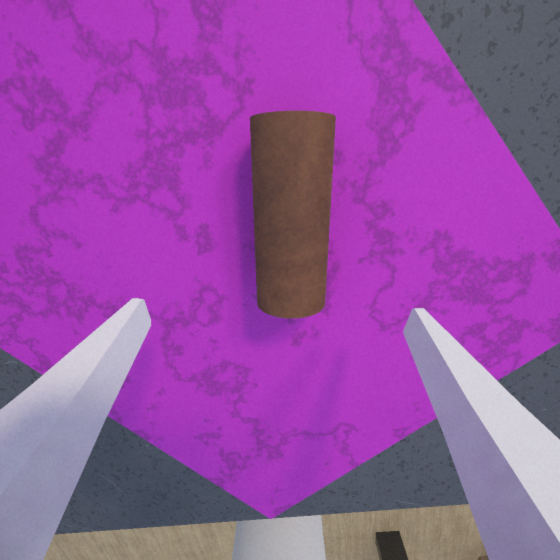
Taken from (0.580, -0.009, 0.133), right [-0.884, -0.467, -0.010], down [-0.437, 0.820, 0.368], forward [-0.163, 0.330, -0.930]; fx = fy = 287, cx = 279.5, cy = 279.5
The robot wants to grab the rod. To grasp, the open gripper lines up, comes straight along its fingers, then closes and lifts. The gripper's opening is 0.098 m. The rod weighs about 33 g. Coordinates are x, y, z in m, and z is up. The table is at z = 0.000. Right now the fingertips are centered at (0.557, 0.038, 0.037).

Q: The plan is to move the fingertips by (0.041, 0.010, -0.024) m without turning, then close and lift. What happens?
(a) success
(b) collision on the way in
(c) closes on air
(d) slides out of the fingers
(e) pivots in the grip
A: b
